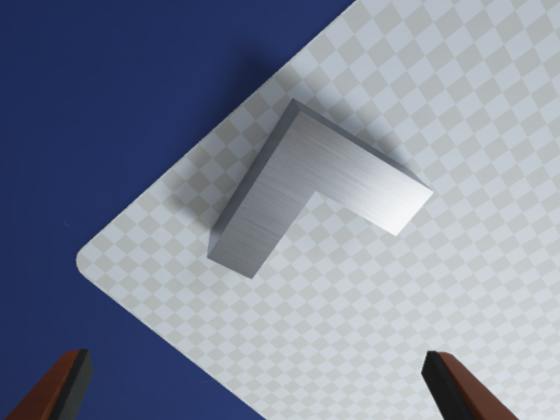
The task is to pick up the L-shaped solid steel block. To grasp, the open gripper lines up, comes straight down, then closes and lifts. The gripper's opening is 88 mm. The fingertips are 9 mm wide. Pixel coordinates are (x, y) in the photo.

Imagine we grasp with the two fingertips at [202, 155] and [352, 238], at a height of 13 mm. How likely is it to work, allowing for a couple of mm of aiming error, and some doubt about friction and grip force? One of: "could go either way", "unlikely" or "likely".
likely
